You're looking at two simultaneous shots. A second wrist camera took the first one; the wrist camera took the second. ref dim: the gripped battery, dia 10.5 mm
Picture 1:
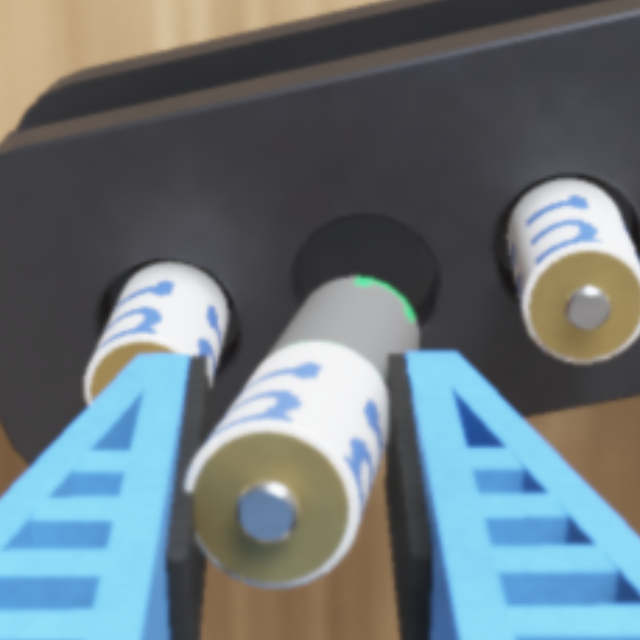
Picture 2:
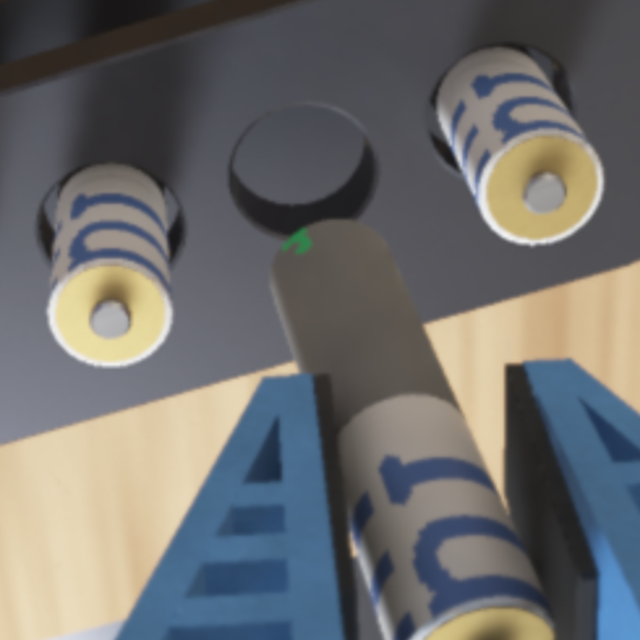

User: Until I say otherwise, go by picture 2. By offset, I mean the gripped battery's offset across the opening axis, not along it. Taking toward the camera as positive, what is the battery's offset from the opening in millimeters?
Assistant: -1.4 mm

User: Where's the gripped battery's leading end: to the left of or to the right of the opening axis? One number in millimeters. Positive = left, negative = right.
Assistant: -0.2

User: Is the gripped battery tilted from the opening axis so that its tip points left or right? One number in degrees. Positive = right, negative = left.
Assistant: -4

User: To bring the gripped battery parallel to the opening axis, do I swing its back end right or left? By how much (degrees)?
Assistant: 4° left

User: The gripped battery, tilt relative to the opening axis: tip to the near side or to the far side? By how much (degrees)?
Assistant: 8° to the near side

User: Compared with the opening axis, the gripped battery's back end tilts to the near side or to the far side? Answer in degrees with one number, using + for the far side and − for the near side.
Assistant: 8
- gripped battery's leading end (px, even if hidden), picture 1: [356, 338]
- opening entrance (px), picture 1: [365, 287]
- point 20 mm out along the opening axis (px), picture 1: [360, 366]
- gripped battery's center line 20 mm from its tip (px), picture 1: [324, 401]
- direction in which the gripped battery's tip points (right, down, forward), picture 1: [0.15, -0.29, 0.95]
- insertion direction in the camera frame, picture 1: [0.05, -0.40, 0.91]
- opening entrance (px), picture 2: [304, 173]
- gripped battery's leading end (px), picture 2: [330, 269]
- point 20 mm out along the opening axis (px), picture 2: [328, 272]
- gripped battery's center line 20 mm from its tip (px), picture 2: [387, 418]
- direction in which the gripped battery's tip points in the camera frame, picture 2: [-0.17, -0.57, 0.80]
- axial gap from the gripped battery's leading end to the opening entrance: 16.9 mm
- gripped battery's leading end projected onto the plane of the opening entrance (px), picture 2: [308, 186]
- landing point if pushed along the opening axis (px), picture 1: [360, 274]

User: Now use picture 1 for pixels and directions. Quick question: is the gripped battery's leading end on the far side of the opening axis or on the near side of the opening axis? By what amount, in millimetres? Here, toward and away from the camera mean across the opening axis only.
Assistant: 1.3 mm to the near side

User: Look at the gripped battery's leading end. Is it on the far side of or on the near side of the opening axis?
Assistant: near side

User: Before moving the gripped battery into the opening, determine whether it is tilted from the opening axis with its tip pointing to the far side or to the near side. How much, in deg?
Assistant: 7° to the far side

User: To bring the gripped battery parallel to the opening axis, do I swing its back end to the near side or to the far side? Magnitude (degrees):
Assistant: 7° to the far side
